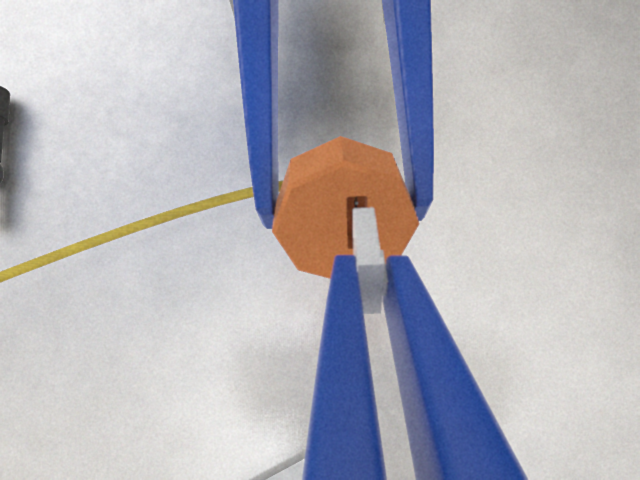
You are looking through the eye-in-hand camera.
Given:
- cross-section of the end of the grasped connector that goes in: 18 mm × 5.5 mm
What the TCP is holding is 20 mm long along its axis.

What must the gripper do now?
Swing the grasped connector's rear end 10° towards the camera, pivoting on its leading end. Shift the grasped connector 1.4 mm left and 2.8 mm away from the camera. Then guide it straight in.
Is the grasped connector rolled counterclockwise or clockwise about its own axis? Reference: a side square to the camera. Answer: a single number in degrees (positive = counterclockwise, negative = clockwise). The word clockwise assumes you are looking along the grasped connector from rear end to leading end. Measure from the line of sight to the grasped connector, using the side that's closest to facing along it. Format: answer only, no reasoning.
-5
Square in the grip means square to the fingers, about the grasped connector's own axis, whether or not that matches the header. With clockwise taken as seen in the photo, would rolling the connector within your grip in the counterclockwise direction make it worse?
Yes
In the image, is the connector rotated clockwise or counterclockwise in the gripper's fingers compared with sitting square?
counterclockwise
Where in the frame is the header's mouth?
(357,223)
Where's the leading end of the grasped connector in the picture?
(363,231)
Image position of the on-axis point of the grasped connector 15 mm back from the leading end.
(368,274)
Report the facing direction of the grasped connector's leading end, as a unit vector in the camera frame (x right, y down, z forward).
[-0.01, -0.72, 0.69]
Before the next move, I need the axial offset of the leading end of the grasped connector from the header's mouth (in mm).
8.5 mm
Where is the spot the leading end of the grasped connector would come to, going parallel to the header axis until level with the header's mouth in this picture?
(360,214)
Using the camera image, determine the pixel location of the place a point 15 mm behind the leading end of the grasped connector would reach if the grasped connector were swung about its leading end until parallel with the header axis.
(368,267)
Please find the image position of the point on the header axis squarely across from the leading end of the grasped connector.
(359,240)
